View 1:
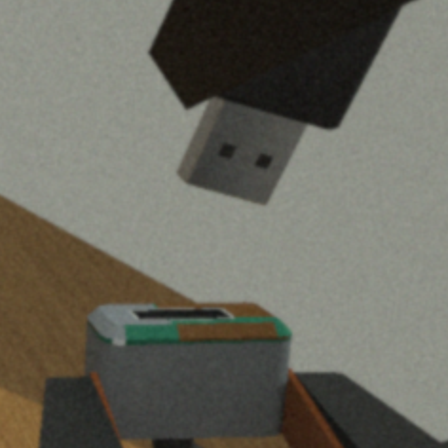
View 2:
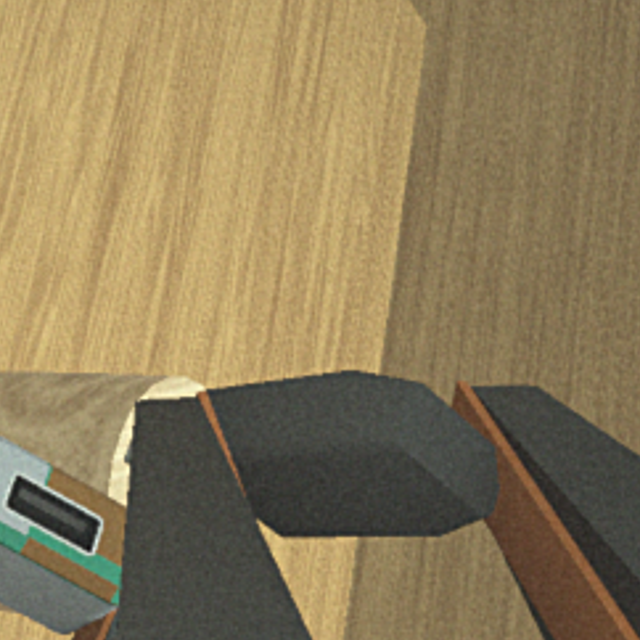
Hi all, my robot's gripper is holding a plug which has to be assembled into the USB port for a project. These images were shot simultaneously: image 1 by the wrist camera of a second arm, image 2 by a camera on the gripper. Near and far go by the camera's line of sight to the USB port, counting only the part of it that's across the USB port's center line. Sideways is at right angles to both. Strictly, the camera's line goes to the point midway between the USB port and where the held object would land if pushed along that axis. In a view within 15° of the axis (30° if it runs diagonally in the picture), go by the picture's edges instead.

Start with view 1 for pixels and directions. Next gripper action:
Tilt the plug's tail end 20.0° left and 5.0° away from the camera, pivoting on its tip. Roll it 2.8° clockwise, as seen from its tail end. Shift the plug 4.0 mm left and 3.3 mm towards the camera. Then push it straight in.

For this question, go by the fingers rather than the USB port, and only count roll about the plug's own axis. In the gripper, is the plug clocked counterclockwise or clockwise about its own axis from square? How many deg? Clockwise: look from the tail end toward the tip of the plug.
clockwise, 30.5°
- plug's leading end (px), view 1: (220,189)
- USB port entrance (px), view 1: (180,314)
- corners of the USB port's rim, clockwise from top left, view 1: (130,310), (219,308), (232,318), (140,320)
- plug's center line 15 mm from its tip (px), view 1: (271,83)
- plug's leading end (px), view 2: (162,470)
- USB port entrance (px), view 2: (53,513)
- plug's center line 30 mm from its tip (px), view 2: (385,455)
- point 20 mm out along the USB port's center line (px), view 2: (137,453)
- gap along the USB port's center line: 17.0 mm
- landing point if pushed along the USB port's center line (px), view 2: (90,519)
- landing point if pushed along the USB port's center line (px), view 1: (211,310)

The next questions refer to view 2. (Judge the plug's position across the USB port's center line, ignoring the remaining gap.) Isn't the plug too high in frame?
No

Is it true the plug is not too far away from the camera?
No

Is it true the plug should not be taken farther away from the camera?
Yes

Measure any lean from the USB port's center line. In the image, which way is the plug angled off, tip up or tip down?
Tip up

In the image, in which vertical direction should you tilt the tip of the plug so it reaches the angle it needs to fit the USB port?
Down
